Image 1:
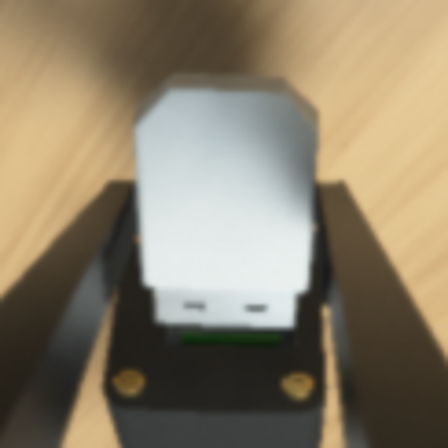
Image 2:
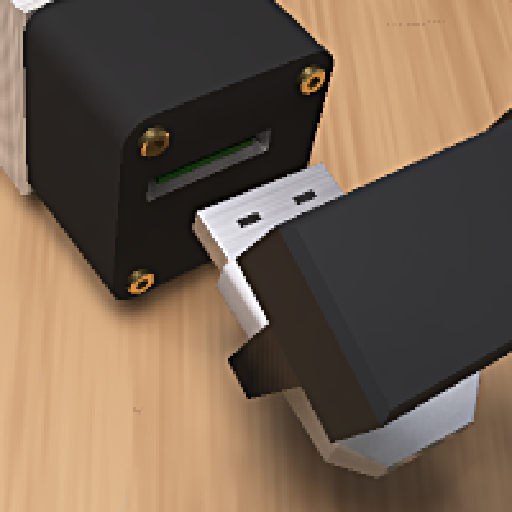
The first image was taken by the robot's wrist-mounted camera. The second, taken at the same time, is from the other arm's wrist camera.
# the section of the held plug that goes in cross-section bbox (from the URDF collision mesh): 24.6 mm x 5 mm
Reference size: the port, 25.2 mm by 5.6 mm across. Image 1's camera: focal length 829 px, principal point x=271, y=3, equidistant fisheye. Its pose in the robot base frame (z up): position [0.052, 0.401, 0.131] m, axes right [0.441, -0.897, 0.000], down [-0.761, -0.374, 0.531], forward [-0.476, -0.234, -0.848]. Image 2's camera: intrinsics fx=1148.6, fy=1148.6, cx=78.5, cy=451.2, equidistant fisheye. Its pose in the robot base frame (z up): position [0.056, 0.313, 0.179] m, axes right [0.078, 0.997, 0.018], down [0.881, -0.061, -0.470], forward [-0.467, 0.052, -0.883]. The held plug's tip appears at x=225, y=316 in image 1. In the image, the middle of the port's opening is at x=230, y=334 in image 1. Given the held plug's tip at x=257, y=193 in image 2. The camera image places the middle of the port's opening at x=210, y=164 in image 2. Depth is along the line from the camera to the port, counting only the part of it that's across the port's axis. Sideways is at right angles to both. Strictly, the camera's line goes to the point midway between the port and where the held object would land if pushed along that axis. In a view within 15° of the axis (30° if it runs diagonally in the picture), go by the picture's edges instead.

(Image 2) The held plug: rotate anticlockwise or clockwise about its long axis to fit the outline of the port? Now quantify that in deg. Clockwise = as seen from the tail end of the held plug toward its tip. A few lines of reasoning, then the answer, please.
Across its tip, its midline runs from x=193, y=219 to x=318, y=169
Matched to the port, that would run from x=193, y=219 to x=318, y=169
So it's rolled about 0°
So: 0°

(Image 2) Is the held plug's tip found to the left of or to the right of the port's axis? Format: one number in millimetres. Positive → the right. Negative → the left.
2.7

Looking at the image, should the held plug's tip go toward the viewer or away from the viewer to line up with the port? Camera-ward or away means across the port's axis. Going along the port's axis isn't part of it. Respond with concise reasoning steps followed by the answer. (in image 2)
Image 2: tip at x=257, y=193, port at x=210, y=164
Image 1: tip at x=225, y=316, port at x=230, y=334
Let g be the gap along the axis, d the offset away from image 2's camera, and s the offset to the right in image 2
s ≈ 2.7 mm
In image 2 it looks 8.6 mm out along the axis: 0.86 g + 0.51 d = 8.6
In image 1 it looks -0.8 mm across the axis (right is positive): -0.46 d - 0.89 s = -0.8
Solving: g = 12.1 mm, d = -3.5 mm
So: away

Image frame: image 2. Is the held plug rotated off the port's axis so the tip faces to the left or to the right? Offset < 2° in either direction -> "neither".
right

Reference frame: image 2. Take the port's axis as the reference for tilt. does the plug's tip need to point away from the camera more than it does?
yes

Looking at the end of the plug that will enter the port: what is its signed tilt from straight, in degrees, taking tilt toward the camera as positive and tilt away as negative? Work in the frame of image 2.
6°

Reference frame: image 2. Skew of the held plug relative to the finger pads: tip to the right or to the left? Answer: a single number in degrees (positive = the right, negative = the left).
2

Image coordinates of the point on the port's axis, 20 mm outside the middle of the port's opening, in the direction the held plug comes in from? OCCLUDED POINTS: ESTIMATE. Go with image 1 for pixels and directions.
x=226, y=270

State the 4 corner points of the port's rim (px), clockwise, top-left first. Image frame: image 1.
x=167, y=321, x=295, y=323, x=295, y=346, x=165, y=344

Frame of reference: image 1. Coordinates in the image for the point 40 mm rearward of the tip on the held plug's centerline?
x=226, y=134

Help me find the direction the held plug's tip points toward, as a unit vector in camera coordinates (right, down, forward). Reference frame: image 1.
[-0.04, 0.91, 0.41]

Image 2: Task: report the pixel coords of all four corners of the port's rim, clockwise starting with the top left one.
x=149, y=179, x=272, y=128, x=267, y=150, x=146, y=201

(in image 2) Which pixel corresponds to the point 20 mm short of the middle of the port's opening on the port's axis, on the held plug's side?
x=280, y=245

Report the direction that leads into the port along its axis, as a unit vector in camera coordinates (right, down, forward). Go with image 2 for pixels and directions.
[-0.51, -0.76, 0.40]

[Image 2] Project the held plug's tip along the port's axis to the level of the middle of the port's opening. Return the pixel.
x=215, y=145

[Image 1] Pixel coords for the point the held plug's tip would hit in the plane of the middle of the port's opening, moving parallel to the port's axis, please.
x=228, y=352

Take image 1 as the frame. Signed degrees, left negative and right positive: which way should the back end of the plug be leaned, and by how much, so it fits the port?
-3°

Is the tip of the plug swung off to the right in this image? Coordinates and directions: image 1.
No.
